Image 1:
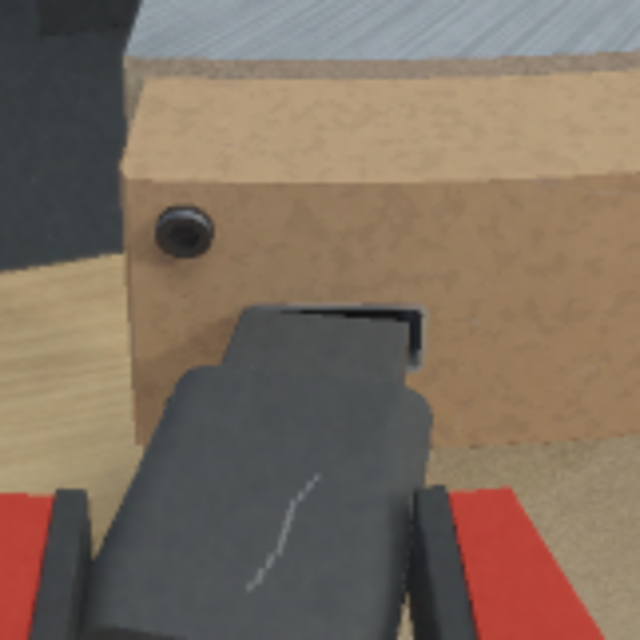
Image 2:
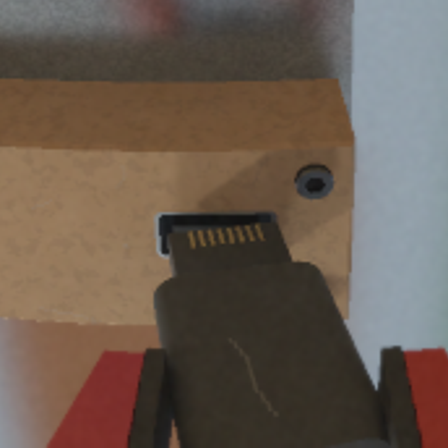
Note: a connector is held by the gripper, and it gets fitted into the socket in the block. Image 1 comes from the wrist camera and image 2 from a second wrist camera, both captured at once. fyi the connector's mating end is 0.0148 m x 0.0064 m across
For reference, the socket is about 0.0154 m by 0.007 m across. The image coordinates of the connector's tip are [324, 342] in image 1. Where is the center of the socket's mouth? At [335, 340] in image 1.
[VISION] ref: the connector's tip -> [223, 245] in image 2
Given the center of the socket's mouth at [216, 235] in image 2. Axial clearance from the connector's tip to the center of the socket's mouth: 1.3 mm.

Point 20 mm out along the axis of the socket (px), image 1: [337, 484]
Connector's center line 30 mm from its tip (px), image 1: [255, 570]
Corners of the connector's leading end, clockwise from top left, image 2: [167, 231], [277, 220], [277, 256], [170, 268]
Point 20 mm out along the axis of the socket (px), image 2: [216, 330]
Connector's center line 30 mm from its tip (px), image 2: [272, 400]
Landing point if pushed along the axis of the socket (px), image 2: [223, 239]
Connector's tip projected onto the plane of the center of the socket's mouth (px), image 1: [324, 333]
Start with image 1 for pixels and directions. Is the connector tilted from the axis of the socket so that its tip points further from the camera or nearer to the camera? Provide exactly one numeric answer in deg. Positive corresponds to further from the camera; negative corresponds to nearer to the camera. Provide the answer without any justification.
1
